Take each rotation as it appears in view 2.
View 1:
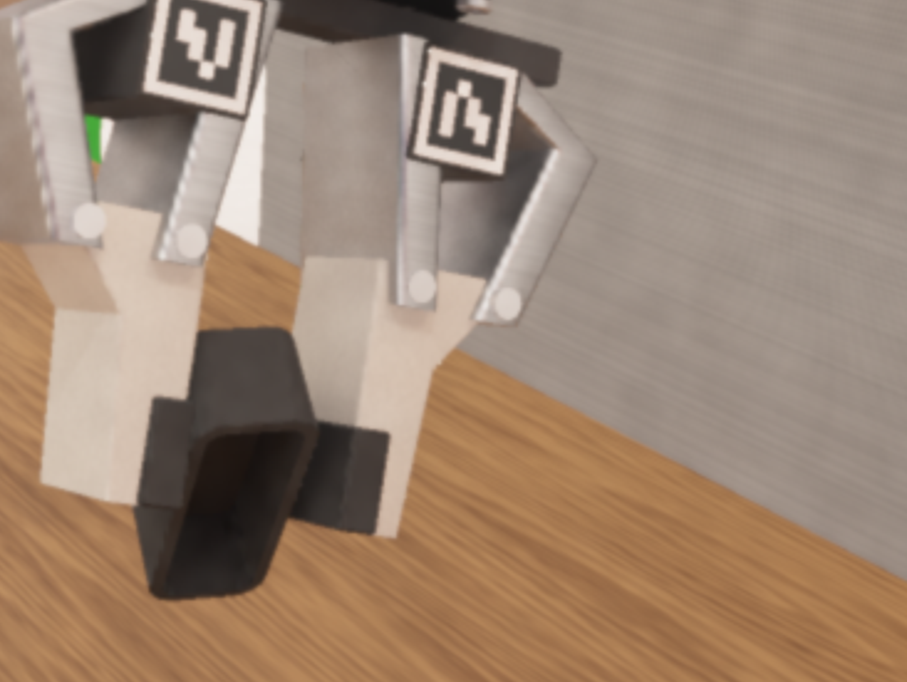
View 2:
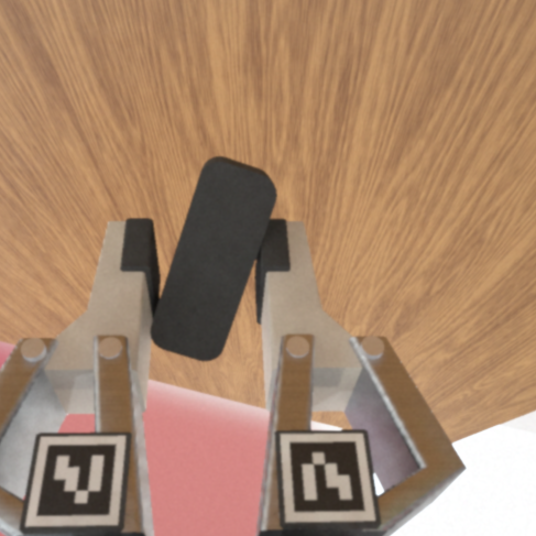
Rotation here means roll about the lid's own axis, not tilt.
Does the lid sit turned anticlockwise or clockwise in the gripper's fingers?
clockwise
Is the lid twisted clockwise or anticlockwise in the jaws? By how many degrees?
clockwise, 18°
